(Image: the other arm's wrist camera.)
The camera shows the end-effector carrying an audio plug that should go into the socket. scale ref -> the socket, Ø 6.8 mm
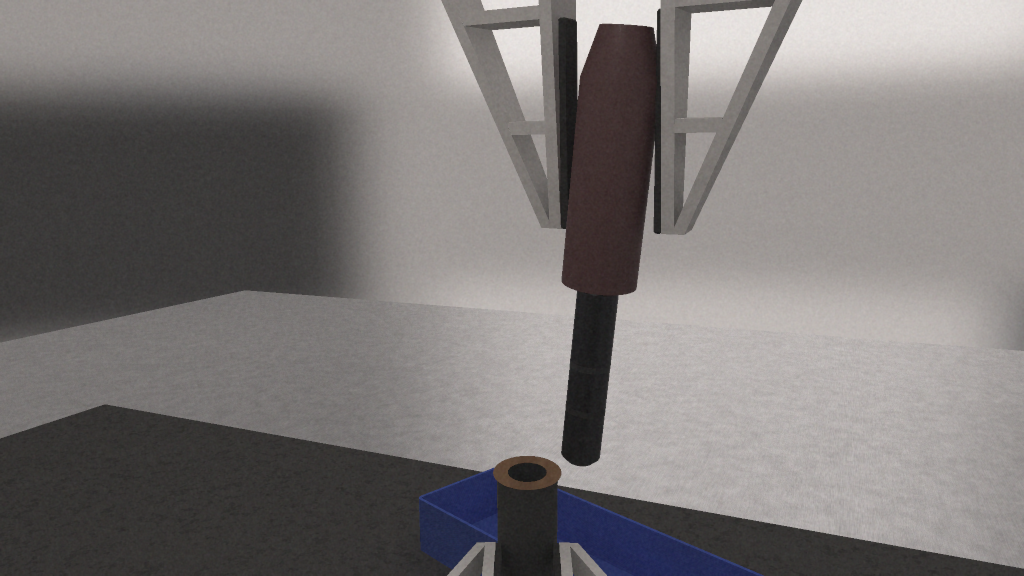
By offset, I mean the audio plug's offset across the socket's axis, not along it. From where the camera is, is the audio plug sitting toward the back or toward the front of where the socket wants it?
front

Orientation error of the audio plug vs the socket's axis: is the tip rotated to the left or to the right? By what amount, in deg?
4 degrees left

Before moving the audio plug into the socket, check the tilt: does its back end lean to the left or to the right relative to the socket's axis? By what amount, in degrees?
4 degrees right

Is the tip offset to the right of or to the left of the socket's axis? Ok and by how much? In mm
8.9 mm right

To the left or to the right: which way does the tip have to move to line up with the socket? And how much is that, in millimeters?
8.9 mm left

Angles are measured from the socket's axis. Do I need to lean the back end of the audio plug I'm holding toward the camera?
No.

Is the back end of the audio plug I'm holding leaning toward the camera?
Yes.

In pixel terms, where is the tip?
[579, 459]

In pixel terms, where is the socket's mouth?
[527, 472]

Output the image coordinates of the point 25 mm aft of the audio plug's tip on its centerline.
[595, 315]

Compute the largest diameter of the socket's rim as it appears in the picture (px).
39

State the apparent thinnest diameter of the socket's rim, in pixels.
19

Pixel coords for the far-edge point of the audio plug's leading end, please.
[579, 452]

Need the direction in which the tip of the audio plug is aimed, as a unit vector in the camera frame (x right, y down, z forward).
[-0.07, 0.95, 0.29]

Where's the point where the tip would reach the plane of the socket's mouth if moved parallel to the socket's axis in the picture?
[579, 493]
